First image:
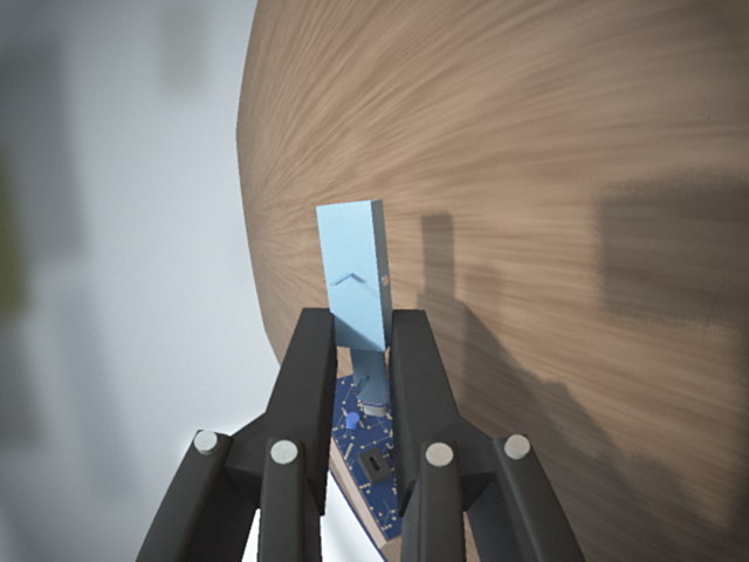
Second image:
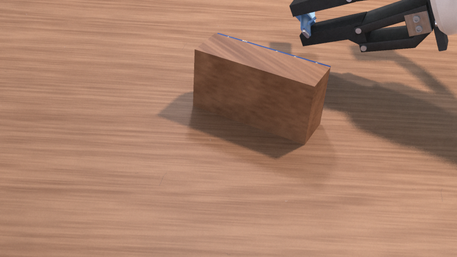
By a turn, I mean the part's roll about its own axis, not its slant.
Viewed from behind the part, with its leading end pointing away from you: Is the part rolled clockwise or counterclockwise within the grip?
Clockwise

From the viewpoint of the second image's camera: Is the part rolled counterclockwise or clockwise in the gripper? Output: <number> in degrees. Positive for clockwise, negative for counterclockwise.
-23
